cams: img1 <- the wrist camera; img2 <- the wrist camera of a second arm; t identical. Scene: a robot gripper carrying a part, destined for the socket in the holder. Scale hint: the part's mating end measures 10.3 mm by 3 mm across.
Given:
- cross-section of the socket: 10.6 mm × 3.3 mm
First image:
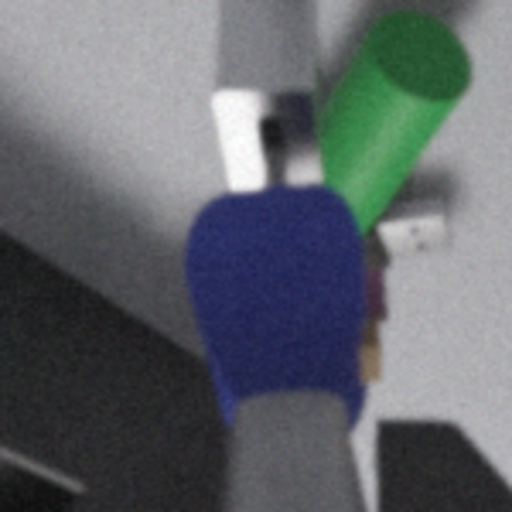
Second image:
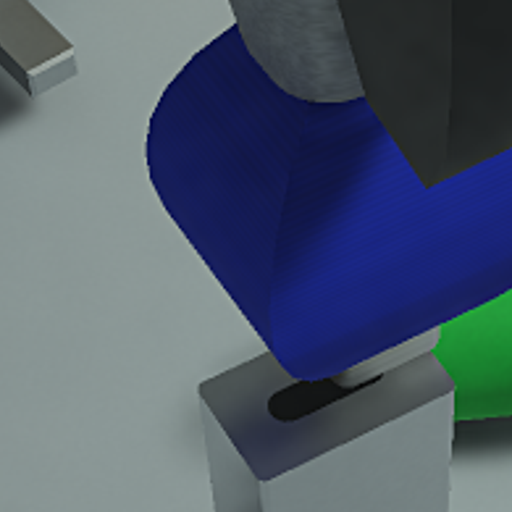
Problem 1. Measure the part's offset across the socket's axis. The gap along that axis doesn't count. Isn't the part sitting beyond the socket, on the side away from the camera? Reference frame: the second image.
Yes

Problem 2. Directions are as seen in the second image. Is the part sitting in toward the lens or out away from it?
out

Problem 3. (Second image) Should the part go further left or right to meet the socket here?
left

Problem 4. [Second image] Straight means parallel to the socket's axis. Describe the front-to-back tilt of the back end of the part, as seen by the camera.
Leaning away from the camera

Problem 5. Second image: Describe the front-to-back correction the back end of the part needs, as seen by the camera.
Leaning toward the camera

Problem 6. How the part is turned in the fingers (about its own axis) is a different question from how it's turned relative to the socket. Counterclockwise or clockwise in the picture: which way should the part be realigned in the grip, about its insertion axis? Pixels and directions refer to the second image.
clockwise

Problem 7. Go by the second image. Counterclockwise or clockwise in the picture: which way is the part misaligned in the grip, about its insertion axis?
counterclockwise

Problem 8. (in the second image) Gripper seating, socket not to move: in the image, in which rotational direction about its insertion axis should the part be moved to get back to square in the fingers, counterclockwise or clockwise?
Clockwise

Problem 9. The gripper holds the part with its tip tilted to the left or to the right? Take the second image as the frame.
The tip is tilted to the right.

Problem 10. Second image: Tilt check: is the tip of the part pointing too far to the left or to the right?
right

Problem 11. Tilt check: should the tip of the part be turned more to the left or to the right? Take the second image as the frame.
left
